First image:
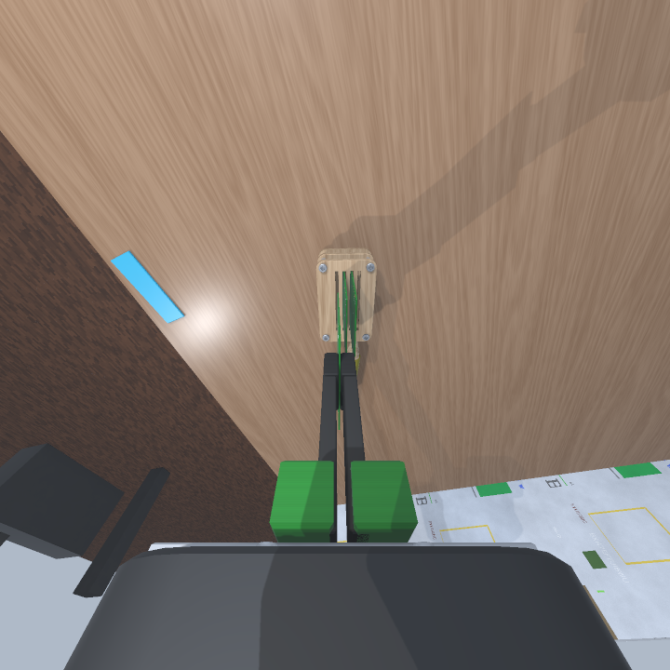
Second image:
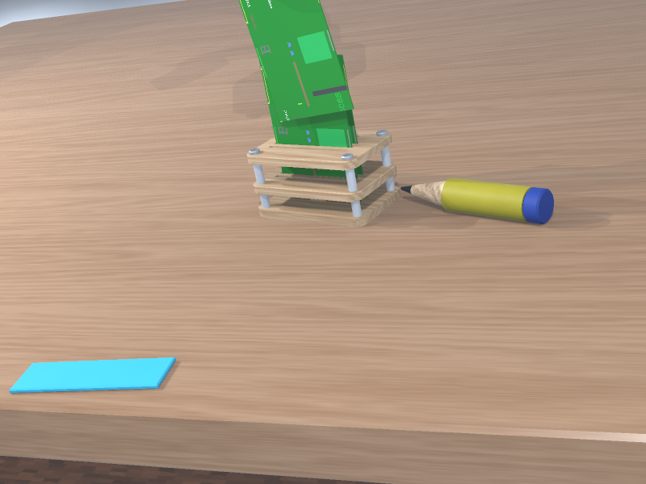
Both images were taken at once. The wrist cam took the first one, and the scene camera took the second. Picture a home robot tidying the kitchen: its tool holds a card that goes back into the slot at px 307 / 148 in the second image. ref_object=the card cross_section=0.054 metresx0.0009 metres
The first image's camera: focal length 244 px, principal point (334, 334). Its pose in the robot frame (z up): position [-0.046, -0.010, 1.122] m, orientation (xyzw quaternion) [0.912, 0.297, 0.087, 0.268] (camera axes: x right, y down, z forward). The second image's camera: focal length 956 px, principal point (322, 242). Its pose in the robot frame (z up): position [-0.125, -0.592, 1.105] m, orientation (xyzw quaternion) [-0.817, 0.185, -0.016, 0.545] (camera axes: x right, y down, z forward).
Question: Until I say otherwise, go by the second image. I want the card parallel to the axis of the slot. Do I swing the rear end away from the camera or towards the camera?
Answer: towards

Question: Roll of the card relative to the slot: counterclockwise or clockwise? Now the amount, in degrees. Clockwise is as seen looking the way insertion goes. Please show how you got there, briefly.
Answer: Across its tip, its midline runs from (282, 121) to (352, 109)
Matched to the slot, that would run from (282, 122) to (352, 109)
So it's rolled about 1° clockwise
=> clockwise, 1°

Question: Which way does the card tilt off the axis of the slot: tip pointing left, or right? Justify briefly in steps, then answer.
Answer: Tip at (316, 115)
50 mm back along its center line: (287, 30)
If it were straight, that would be at (300, 28)
The difference has a component of 12.3 px left
At about 1.83 px/mm, that's 12.3 / 1.83 = 6.7 mm
Its rear end leans asin(6.7 / 50) = 8° that way, so its tip points right
=> right

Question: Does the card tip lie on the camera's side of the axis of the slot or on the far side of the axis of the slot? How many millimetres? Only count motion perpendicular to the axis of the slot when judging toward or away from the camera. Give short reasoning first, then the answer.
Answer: The second image: tip at (316, 115), slot at (307, 148)
The first image: tip at (337, 325), slot at (337, 303)
Let g be the gap along the axis, d the offset away from the second image's camera, and s the offset to the right in the second image
s ≈ 8.5 mm
In the second image it looks 17.1 mm out along the axis: 0.95 g + 0.31 d = 17.1
In the first image it looks 0.3 mm across the axis (right is positive): 0.79 d + 0.61 s = 0.3
Solving: g = 20.0 mm, d = -6.2 mm
=> camera's side, 6.2 mm
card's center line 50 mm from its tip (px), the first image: (338, 353)
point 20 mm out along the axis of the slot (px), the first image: (337, 313)
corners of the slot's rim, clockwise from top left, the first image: (335, 271), (338, 271), (338, 330), (336, 330)
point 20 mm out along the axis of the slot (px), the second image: (301, 115)
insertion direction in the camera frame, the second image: [0.18, 0.90, 0.40]
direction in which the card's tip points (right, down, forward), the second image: [0.31, 0.90, 0.30]
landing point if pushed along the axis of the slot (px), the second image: (322, 149)
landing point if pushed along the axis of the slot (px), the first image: (337, 313)
